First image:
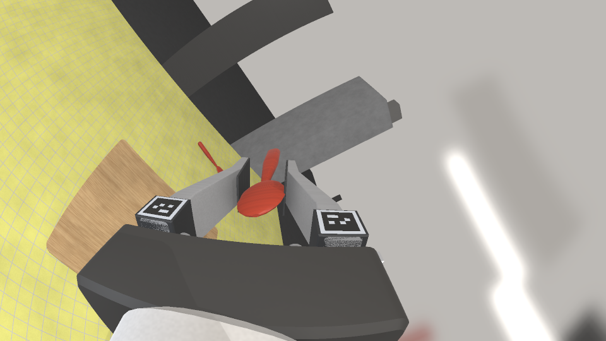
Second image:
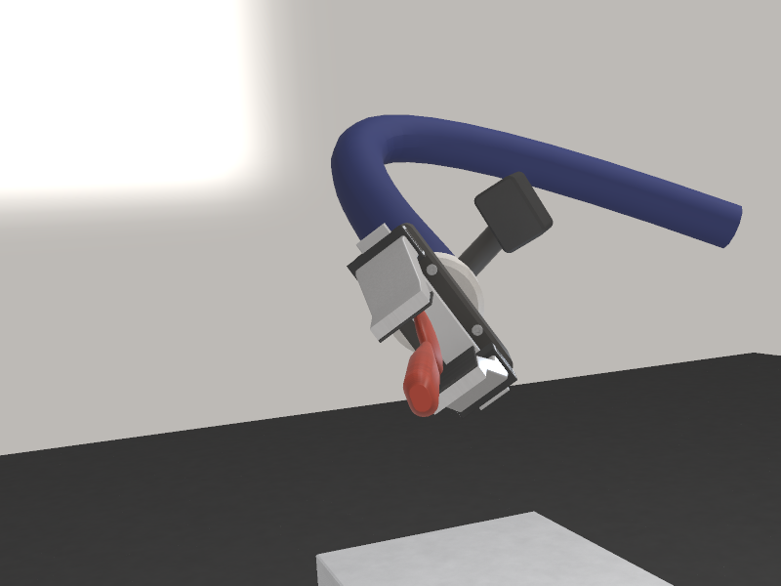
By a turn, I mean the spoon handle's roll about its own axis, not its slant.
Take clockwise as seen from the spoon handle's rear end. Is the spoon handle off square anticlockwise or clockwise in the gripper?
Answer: anticlockwise
